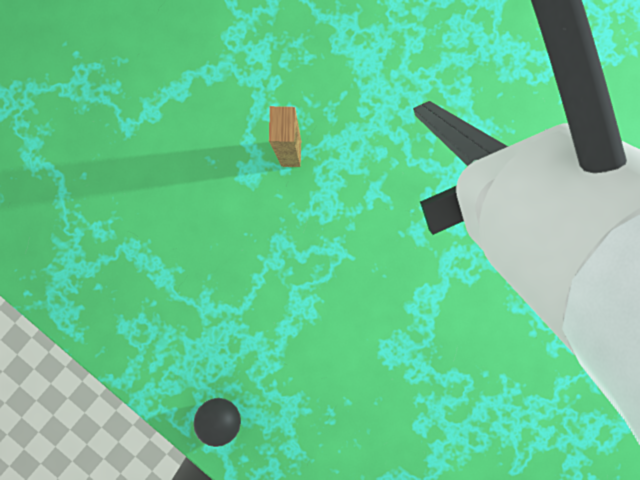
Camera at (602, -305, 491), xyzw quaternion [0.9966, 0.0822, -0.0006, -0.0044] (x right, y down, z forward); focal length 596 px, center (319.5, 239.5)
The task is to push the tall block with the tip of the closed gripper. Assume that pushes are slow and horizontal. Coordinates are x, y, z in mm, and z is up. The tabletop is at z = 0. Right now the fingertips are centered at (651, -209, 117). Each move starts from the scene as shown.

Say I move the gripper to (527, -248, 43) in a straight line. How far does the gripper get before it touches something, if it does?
About 86 mm

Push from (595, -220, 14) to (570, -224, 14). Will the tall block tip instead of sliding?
No

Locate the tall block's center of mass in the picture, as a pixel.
(287, 140)

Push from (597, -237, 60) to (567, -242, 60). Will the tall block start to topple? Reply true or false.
true

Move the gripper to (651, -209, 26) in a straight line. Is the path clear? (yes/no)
yes

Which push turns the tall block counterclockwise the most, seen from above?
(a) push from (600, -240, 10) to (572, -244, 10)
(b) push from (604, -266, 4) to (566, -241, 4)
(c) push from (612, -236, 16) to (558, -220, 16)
(c)

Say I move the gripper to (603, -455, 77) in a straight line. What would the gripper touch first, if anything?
Nothing

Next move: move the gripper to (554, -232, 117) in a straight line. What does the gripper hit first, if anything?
The tall block
